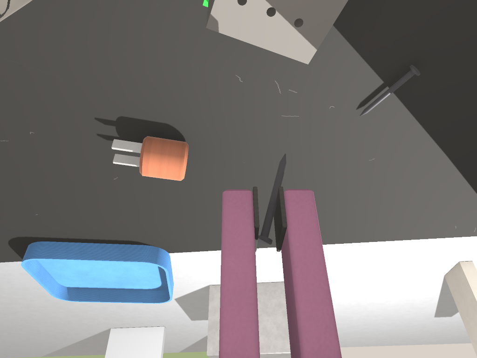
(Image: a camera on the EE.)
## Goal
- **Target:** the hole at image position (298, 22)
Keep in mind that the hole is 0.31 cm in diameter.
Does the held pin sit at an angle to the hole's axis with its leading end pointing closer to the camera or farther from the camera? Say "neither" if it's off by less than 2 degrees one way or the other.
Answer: Closer
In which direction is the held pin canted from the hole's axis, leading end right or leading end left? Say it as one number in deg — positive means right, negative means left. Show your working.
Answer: Leading end at (285, 153)
30 mm back along its center line: (266, 229)
If it were straight, that would be at (294, 224)
The difference has a component of 30.4 px left
At about 3.04 px/mm, that's 30.4 / 3.04 = 10.0 mm
Its rear end leans asin(10.0 / 30) = 19° that way, so its leading end points right
Answer: +19
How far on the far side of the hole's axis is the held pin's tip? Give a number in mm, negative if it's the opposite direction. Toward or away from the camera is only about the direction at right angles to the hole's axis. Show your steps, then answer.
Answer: Leading end at (285, 153), hole at (298, 22)
Gap along the axis ≈ 26.1 mm
Pushed straight in, it lands at (279, 107)
Its miss has a component of 77.0 px farther from the camera
Scale that way ≈ 2.25 px/mm
Offset = 77.0 / 2.25 = 34.2 mm
Answer: +34.2
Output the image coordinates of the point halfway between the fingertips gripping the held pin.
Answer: (265, 201)
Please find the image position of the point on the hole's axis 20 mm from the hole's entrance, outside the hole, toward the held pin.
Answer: (306, 57)
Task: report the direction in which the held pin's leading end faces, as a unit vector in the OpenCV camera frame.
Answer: [0.27, -0.88, 0.39]
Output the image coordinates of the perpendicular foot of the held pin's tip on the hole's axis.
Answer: (309, 69)
